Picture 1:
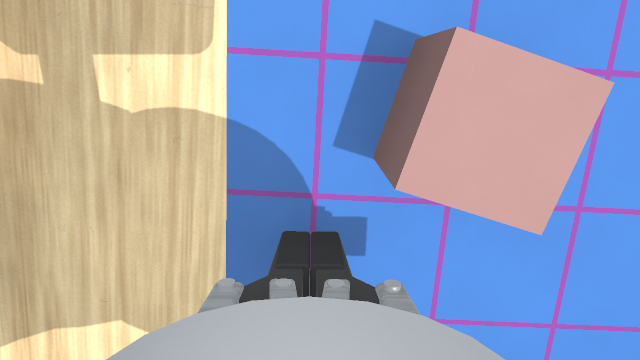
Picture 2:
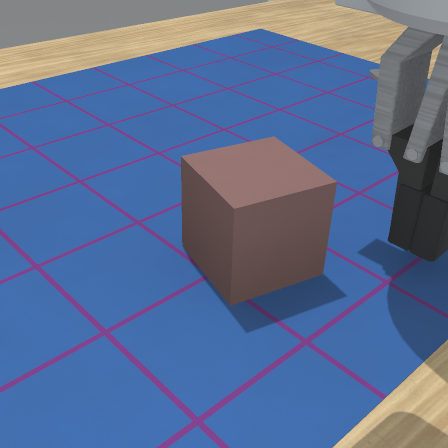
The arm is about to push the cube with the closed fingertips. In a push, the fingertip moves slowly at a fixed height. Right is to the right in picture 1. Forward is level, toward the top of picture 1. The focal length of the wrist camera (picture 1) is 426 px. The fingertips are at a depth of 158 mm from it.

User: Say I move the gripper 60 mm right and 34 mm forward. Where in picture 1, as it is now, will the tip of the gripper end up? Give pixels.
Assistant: (479, 171)

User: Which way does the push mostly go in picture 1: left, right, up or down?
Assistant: right

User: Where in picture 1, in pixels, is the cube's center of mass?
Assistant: (471, 126)

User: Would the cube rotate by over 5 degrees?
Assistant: Yes

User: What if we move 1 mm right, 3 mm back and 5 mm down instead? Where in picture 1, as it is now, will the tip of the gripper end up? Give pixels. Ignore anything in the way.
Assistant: (311, 263)

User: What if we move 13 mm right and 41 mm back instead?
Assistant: (342, 357)

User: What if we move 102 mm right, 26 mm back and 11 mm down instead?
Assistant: (554, 305)
